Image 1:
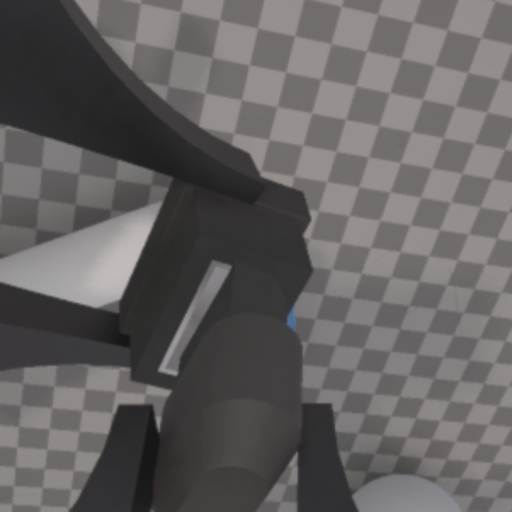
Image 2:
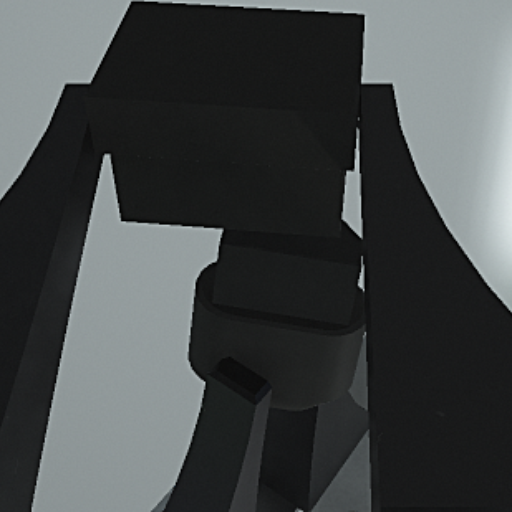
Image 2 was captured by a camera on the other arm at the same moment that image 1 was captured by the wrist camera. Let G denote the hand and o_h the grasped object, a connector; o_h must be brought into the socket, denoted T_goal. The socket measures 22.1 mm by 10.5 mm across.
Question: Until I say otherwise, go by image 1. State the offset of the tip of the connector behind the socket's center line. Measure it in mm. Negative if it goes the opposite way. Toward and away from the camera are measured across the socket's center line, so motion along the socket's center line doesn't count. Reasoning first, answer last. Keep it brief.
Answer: Image 1: tip at (236, 321), socket at (219, 327)
Image 2: tip at (294, 231), socket at (241, 180)
Let g be the gap along the axis, d the offset away from image 1's camera, and s the offset to the right in image 1
s ≈ 2.8 mm
In image 1 it looks -0.6 mm out along the axis: 0.63 g + 0.78 d - 0.01 s = -0.6
In image 2 it looks 8.3 mm out along the axis: 0.72 g - 0.45 d - 0.52 s = 8.3
Solving: g = 8.7 mm, d = -7.8 mm
Final answer: -7.8
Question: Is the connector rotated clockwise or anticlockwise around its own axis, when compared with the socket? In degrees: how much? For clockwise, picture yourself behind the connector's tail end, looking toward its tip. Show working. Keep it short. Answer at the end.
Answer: Across its tip, its midline runs from (206, 310) to (266, 332)
Matched to the socket, that would run from (206, 310) to (266, 332)
So it's rolled about 0°
Final answer: 0°
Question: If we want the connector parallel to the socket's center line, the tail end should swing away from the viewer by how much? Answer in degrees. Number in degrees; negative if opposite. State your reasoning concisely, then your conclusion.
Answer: If it were straight, the connector would be seen about 39° from end-on
It's seen about 42° from end-on
Its tail end leans 42 - 39 = 3° away from the viewer, so its tip points toward the viewer
Final answer: -3
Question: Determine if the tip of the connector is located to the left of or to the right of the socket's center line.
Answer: Right
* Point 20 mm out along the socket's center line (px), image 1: (230, 412)
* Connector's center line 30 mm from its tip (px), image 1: (221, 479)
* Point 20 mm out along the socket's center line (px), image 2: (245, 270)
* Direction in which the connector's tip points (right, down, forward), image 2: [0.15, -0.87, -0.47]
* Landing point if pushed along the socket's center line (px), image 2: (293, 191)
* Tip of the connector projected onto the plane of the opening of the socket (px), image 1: (231, 287)
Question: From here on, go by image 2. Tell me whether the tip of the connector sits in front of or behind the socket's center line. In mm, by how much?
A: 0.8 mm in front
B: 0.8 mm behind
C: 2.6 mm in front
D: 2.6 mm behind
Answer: C
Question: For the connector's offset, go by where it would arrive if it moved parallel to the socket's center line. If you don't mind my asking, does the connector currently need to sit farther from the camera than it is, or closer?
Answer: farther
